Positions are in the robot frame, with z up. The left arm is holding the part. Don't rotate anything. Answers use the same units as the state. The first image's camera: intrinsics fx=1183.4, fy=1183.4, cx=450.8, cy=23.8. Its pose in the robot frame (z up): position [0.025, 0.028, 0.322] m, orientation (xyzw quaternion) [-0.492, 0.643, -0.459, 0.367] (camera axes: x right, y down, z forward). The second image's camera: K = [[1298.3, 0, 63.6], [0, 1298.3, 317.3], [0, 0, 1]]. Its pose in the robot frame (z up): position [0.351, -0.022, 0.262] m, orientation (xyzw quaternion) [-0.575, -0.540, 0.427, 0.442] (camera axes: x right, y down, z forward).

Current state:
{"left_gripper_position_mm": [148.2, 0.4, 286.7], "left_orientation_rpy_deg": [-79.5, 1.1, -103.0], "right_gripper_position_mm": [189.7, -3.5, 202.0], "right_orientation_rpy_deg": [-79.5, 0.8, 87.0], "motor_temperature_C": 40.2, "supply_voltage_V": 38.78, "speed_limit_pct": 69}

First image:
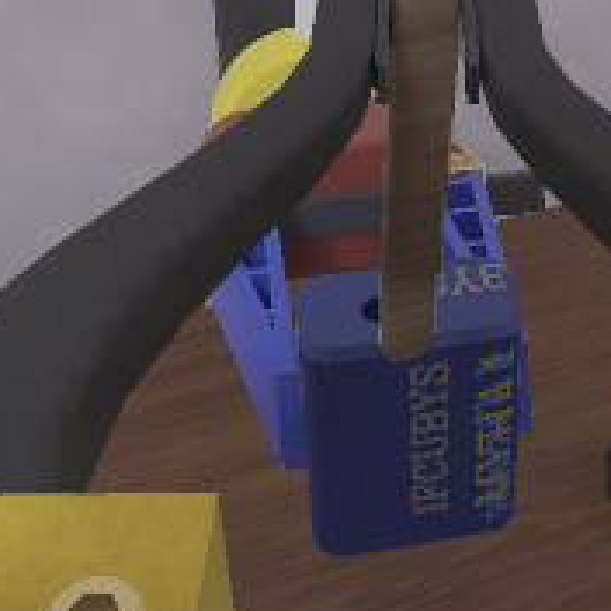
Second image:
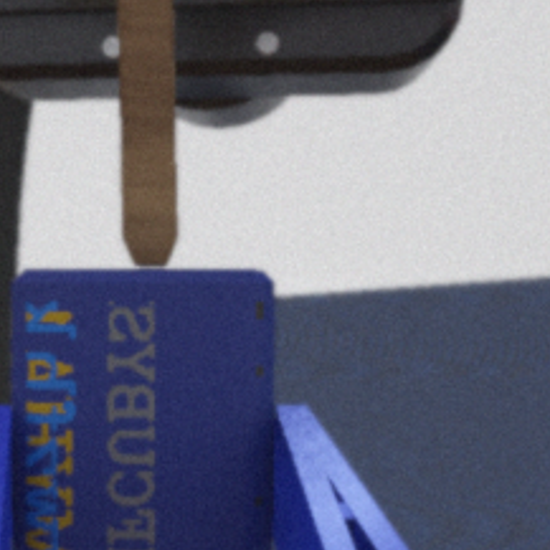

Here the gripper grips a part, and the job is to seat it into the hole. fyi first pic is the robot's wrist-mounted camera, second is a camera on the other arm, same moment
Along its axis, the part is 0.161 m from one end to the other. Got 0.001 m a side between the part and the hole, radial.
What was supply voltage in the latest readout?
38.78 V
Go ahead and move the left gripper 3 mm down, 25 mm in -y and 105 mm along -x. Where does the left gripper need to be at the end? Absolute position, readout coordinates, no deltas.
[43.2, -24.6, 283.7]
